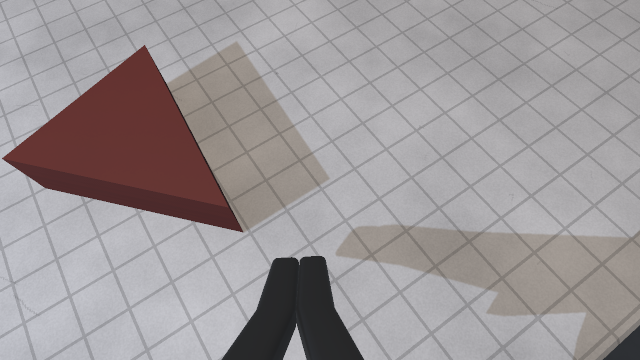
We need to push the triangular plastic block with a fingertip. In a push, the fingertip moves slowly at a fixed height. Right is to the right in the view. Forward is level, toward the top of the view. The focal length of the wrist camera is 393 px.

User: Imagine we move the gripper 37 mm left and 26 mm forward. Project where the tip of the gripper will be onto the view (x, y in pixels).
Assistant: [204, 202]

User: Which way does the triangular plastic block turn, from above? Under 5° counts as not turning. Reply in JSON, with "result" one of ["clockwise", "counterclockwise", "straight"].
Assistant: {"result": "straight"}

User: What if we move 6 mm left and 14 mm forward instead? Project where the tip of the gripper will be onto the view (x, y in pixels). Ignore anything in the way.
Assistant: [284, 230]
